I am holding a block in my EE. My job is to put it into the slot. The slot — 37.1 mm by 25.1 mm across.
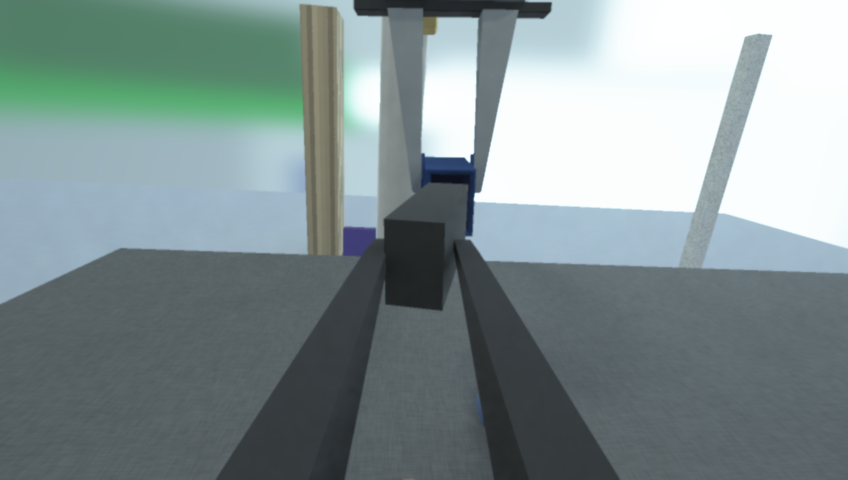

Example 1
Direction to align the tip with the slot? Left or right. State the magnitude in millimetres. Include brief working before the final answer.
Tip at (447, 213), slot at (449, 203)
Gap along the axis ≈ 24.2 mm
Pushed straight in, it lands at (445, 203)
Its miss has a component of 4.5 px left
Scale that way ≈ 1.56 px/mm
Offset = 4.5 / 1.56 = 2.9 mm
Answer: right, 2.9 mm
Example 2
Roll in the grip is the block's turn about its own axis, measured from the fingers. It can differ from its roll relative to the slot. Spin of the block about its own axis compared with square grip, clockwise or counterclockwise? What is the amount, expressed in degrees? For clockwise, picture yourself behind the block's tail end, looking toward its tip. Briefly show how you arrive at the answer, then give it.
Across its tip, its midline runs from (428, 211) to (466, 214)
Square in the fingers, that would run from (428, 211) to (466, 214)
So it's rolled about 0°
Answer: 0°
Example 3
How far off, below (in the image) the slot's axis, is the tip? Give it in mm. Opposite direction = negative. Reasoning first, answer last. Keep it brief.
Tip at (447, 213), slot at (449, 203)
Gap along the axis ≈ 24.2 mm
Pushed straight in, it lands at (445, 203)
Its miss has a component of 0.2 px up in the image
Scale that way ≈ 1.52 px/mm
Offset = 0.2 / 1.52 = 0.1 mm
Answer: -0.1
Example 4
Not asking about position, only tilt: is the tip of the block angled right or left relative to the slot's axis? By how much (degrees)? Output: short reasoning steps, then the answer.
Tip at (447, 213)
50 mm back along its center line: (431, 238)
If it were straight, that would be at (453, 240)
The difference has a component of 22.3 px left
At about 2.19 px/mm, that's 22.3 / 2.19 = 10.2 mm
Its tail end leans asin(10.2 / 50) = 12° that way, so its tip points right
Answer: right, 12°
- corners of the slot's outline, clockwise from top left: (430, 174), (470, 175), (467, 231), (429, 231)
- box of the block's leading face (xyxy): [427, 182, 468, 242]
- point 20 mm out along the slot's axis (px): (451, 211)
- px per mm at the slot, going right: 1.6
